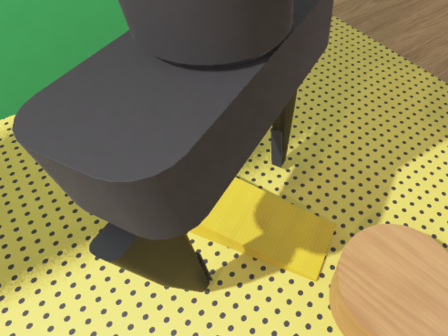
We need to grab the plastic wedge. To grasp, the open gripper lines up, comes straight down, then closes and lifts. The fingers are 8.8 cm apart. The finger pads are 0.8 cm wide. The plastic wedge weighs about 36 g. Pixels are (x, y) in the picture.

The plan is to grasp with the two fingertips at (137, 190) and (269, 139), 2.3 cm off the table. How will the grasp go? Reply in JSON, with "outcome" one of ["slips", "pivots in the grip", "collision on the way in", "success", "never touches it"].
{"outcome": "never touches it"}
